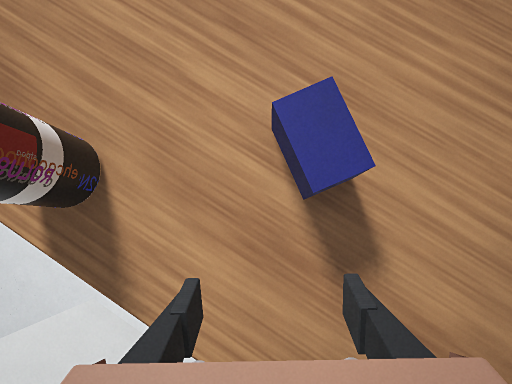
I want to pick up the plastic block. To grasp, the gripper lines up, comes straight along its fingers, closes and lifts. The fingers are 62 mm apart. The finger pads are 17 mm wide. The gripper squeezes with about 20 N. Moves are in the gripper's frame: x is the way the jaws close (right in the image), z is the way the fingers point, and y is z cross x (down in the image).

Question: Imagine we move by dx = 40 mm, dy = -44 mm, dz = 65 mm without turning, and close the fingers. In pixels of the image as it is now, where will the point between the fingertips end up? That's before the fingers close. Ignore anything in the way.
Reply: (333, 168)

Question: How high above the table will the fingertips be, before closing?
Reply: 36 mm

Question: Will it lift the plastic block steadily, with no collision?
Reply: Yes.

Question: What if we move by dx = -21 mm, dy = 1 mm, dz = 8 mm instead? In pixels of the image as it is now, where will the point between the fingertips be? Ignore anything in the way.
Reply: (225, 289)

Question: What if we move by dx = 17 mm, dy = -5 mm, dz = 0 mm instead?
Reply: (310, 285)

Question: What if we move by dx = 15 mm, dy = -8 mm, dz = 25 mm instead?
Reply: (298, 254)

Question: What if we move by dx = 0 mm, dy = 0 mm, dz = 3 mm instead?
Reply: (271, 292)
